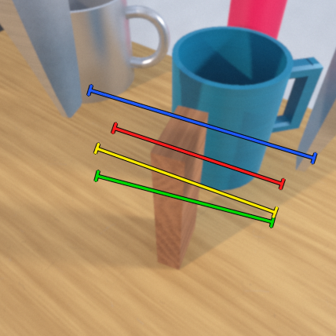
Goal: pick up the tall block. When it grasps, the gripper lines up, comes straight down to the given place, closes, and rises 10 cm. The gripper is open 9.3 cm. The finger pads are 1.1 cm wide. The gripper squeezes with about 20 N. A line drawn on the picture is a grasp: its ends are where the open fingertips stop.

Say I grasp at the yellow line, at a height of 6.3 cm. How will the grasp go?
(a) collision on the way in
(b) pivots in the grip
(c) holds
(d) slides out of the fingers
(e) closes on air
c
